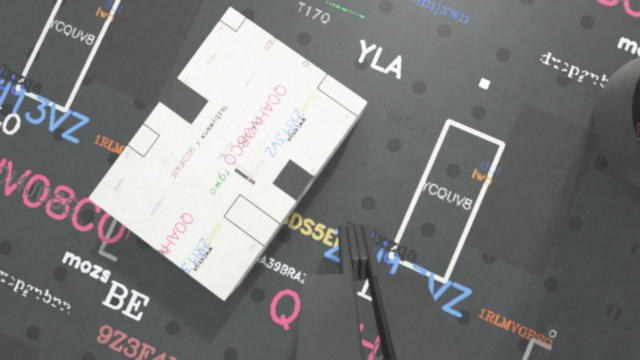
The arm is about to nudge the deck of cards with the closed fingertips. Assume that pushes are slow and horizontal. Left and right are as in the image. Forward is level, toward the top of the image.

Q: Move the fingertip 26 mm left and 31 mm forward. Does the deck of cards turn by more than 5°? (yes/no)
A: yes

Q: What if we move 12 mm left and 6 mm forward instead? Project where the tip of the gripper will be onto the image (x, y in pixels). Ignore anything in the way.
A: [322, 218]
